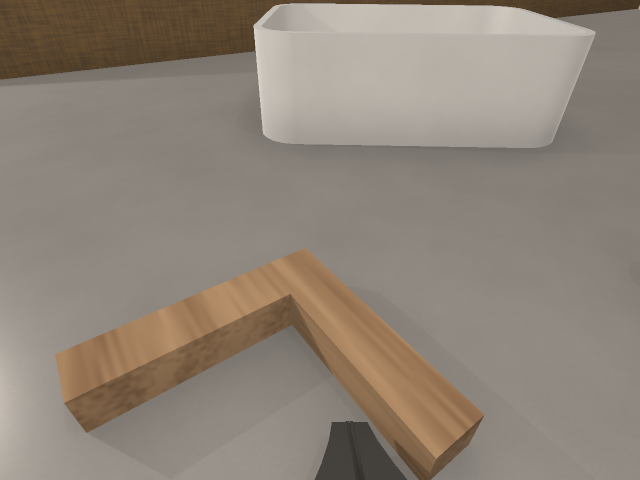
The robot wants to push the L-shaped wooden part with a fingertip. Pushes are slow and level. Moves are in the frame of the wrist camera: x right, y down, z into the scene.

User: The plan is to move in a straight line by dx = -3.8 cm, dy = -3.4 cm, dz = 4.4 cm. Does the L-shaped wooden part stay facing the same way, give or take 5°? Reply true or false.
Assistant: true
